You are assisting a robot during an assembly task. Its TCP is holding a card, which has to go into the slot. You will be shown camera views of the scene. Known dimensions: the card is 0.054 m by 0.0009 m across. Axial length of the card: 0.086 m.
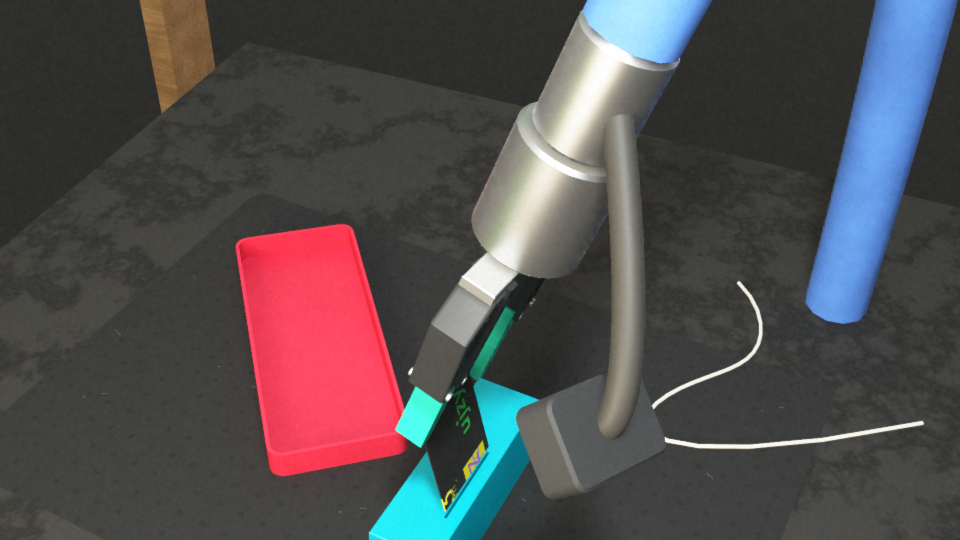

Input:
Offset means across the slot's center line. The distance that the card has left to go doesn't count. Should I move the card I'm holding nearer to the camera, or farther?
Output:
I should move it nearer.

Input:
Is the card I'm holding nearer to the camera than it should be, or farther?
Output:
It's farther than it should be.

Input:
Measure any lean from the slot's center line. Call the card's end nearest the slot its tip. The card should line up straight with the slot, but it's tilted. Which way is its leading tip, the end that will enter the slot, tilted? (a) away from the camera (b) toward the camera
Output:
b

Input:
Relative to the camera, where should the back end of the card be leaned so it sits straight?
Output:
Toward the camera

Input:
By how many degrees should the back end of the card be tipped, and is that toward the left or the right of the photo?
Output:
12°, toward the right.

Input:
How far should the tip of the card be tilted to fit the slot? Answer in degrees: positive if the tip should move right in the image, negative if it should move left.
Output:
-12°

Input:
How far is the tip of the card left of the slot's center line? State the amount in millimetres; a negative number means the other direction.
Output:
0.1

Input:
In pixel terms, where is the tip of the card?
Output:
(467, 478)

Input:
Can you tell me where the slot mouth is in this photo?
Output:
(467, 483)

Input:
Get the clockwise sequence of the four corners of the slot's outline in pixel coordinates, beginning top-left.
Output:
(487, 451), (489, 452), (447, 517), (444, 516)

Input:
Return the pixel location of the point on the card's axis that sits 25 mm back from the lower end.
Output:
(458, 446)

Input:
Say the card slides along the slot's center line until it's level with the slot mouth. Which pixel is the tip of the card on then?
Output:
(467, 480)
